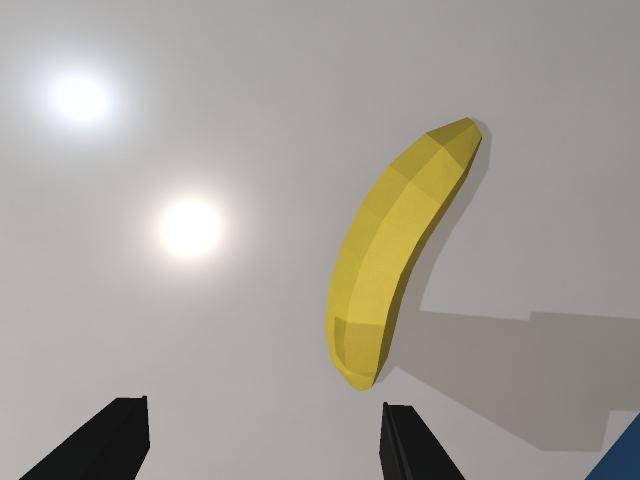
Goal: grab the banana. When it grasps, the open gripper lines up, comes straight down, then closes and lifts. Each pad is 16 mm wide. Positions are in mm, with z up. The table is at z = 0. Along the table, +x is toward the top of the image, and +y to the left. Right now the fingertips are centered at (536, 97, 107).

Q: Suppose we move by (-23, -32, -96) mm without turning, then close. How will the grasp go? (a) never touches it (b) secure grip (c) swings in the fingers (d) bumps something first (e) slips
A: b
